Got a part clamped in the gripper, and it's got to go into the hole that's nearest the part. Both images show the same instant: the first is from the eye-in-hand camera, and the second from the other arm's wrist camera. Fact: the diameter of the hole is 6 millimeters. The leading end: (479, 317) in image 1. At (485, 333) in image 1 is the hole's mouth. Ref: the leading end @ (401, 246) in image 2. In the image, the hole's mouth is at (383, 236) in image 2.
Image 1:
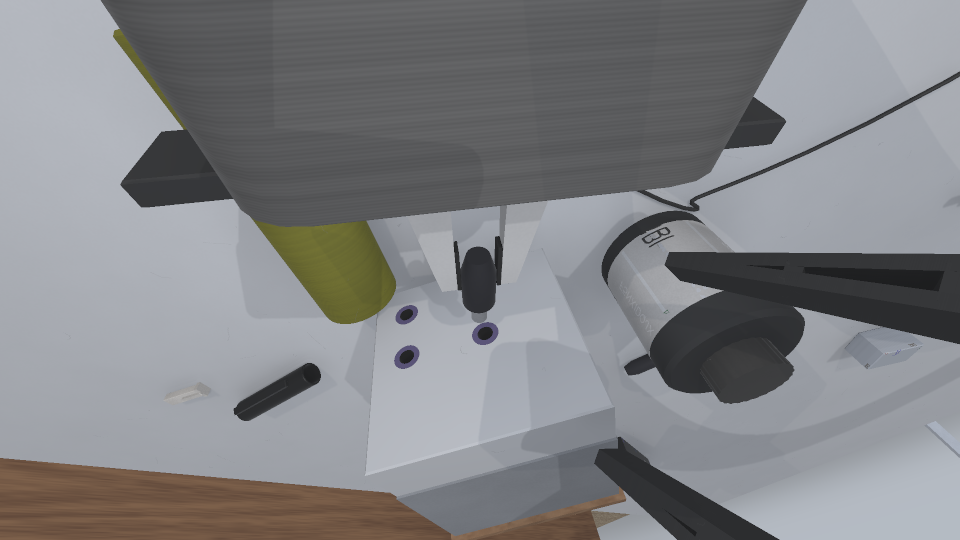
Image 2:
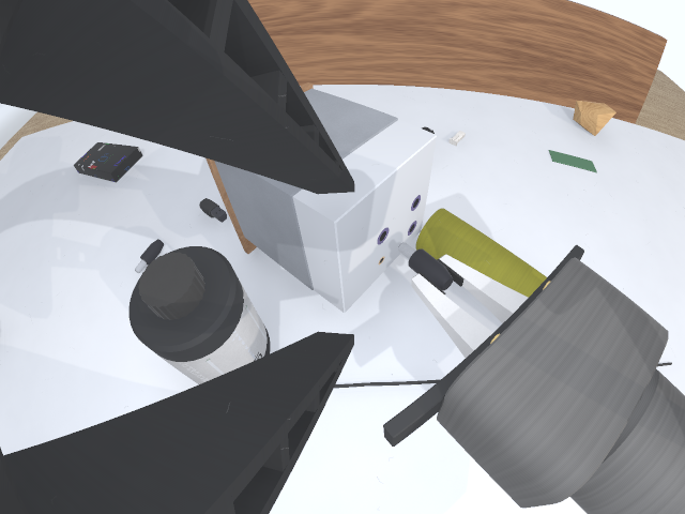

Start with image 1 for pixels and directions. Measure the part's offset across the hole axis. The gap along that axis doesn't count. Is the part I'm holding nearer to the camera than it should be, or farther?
It's nearer than it should be.
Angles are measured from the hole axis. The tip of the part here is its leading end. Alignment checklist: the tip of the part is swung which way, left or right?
left
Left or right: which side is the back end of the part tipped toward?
Right
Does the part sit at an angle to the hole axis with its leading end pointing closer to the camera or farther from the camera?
Farther
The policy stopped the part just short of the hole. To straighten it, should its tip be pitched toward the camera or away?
Its tip should be pitched toward the camera.
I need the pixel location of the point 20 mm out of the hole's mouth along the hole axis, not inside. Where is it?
(470, 299)
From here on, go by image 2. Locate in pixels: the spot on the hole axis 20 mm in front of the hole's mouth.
(414, 255)
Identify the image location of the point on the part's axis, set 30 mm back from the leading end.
(444, 281)
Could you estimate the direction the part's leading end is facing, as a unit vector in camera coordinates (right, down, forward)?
[-0.55, -0.54, 0.63]
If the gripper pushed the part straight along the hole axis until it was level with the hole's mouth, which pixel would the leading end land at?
(382, 234)
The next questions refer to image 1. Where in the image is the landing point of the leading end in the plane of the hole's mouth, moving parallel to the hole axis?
(487, 336)
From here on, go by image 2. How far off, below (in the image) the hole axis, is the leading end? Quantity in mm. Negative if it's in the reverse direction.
-0.5
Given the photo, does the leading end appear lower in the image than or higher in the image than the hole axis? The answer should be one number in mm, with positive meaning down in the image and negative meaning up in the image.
-0.5
